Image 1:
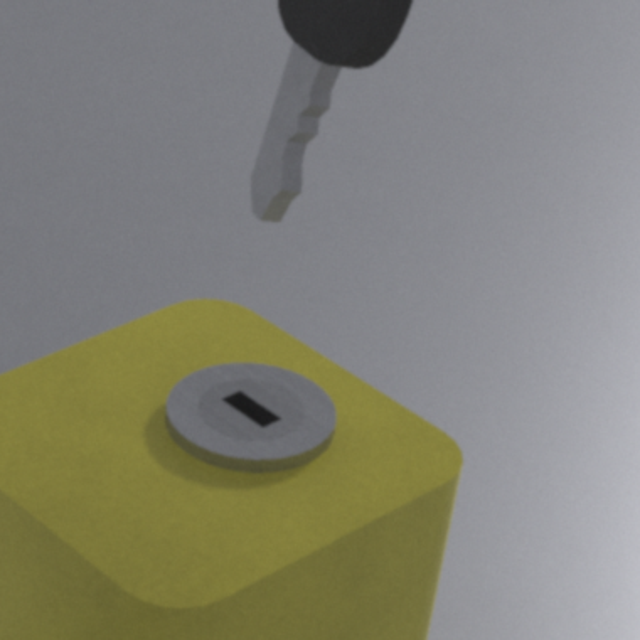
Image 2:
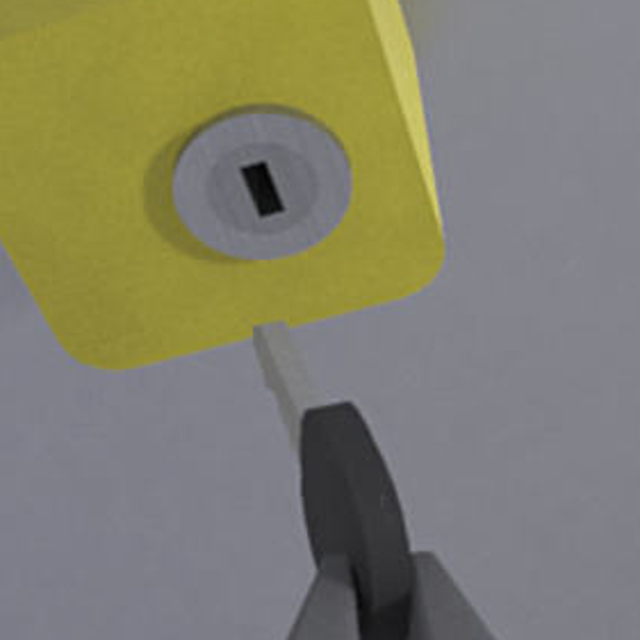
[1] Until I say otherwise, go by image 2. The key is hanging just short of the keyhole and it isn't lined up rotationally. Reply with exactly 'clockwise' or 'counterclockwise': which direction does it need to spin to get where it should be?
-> counterclockwise

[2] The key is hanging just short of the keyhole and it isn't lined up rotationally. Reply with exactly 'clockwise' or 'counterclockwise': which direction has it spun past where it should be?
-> clockwise

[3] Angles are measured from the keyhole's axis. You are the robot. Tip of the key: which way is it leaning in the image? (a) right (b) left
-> b

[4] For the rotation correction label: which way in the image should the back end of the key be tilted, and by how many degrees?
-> Left, 15°

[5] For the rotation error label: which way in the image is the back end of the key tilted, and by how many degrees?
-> Right, 15°

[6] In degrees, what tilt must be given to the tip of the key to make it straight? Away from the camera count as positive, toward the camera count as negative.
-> -2°

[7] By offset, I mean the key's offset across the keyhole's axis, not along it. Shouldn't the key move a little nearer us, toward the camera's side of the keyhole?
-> No

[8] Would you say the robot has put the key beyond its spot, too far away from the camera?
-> No
